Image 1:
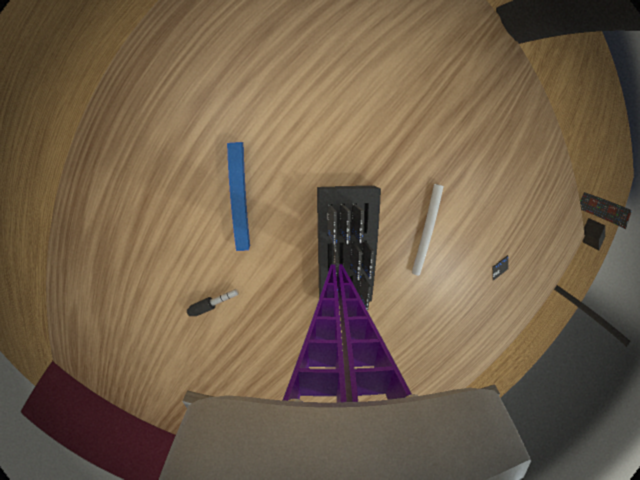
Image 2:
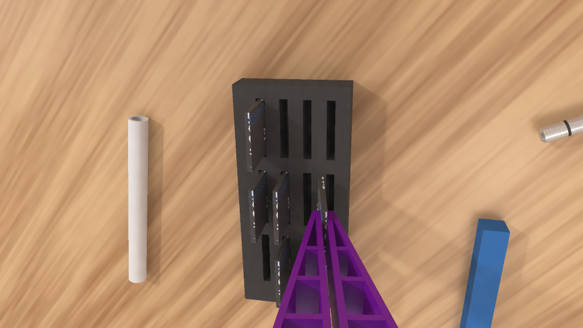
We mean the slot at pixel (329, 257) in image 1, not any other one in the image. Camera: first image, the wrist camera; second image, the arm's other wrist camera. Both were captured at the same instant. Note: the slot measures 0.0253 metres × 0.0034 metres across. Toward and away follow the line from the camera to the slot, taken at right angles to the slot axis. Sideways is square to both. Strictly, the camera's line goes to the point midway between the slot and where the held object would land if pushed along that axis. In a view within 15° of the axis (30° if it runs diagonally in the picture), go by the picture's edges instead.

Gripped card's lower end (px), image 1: (335, 258)
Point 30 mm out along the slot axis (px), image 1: (337, 276)
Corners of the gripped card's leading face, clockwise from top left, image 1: (334, 245), (336, 245), (335, 271), (333, 271)
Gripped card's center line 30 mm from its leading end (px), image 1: (336, 277)
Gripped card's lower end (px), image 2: (319, 202)
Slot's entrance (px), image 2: (329, 201)
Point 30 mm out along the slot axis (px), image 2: (320, 236)
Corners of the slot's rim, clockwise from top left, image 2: (326, 174), (334, 174), (333, 227), (325, 227)
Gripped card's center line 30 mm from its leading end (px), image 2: (323, 237)
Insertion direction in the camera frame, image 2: [0.19, -0.35, 0.92]
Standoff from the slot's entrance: 1.8 mm
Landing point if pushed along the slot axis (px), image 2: (320, 200)
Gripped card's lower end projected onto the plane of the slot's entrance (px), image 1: (334, 257)
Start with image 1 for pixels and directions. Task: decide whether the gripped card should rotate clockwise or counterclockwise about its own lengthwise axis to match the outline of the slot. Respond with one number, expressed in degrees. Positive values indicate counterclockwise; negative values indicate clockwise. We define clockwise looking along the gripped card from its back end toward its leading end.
+1.5
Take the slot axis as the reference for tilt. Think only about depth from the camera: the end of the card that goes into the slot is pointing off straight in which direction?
Away from the camera
